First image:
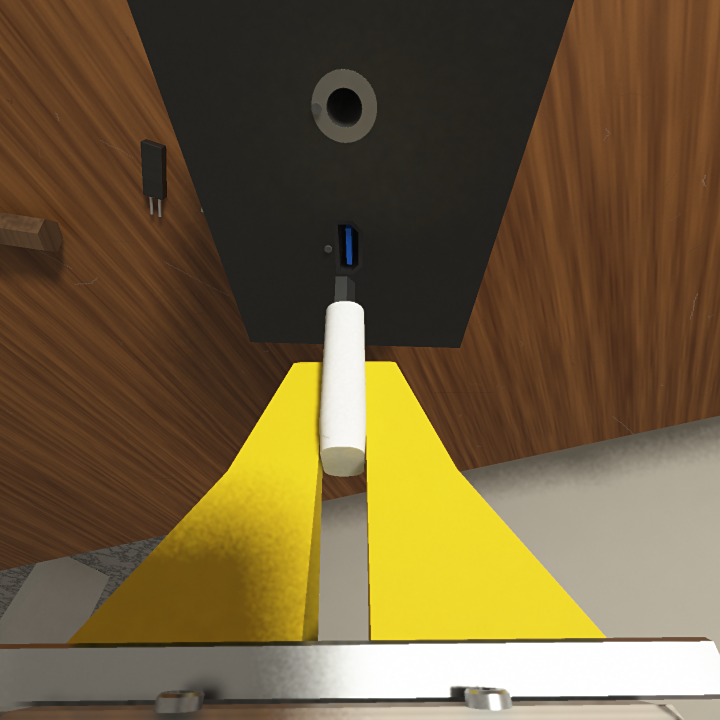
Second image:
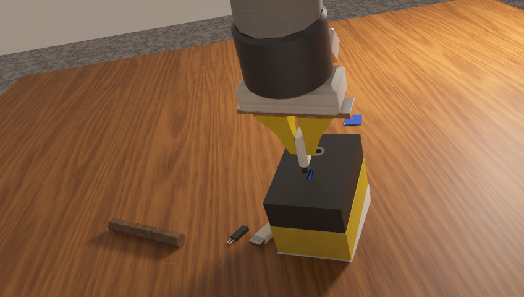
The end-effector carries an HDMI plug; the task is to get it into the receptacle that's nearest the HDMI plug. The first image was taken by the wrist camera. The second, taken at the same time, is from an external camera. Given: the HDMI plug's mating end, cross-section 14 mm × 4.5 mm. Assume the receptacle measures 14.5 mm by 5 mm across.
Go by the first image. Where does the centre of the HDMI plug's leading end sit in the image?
(346, 296)
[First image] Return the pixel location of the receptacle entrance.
(348, 249)
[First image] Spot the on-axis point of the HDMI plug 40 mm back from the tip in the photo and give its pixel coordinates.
(343, 447)
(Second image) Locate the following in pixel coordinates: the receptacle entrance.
(310, 174)
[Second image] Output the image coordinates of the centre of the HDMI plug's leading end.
(306, 168)
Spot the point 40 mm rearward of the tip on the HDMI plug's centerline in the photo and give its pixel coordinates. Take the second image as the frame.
(300, 135)
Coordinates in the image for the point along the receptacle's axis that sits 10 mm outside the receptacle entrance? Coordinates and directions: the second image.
(308, 166)
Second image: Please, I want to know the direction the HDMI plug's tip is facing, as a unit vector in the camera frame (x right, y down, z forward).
[0.19, 0.74, 0.65]
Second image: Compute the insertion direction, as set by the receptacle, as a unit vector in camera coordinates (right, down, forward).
[0.23, 0.75, 0.62]
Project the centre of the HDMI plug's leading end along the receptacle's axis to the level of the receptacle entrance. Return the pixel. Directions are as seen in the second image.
(308, 178)
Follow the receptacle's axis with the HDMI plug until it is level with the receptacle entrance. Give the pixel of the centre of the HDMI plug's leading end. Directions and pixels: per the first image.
(348, 264)
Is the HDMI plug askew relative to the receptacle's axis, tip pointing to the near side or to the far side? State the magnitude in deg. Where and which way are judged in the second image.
Far side, 2 deg
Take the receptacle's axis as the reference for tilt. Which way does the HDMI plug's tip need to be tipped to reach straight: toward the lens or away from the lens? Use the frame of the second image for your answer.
Toward the lens, by 2°.
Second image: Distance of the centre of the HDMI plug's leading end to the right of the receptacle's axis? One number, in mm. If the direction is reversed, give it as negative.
-2.0
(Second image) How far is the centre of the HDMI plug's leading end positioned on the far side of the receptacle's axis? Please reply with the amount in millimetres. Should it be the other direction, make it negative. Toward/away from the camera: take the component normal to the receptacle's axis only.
-4.5
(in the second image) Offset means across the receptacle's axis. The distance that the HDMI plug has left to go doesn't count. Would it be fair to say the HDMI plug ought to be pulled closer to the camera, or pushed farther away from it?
pushed
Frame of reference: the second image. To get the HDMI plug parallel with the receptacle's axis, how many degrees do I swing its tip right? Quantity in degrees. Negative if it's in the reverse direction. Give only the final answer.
2
